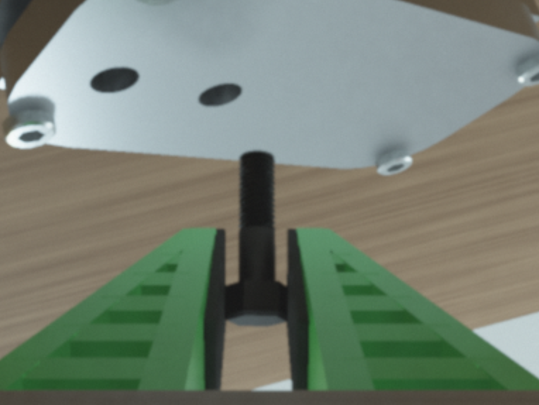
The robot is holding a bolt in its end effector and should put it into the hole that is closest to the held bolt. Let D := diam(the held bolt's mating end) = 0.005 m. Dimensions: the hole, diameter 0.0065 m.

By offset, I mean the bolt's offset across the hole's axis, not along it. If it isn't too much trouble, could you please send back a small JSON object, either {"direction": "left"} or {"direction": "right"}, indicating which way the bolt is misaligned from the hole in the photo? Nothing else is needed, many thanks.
{"direction": "right"}
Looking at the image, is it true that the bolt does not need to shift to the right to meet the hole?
Yes
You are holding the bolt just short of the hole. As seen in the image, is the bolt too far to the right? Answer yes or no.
Yes
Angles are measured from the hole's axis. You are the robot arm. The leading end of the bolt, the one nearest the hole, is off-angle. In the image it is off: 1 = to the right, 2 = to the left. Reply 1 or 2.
1
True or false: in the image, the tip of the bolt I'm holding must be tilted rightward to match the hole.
False
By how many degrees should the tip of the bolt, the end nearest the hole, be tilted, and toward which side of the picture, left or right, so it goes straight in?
15° to the left
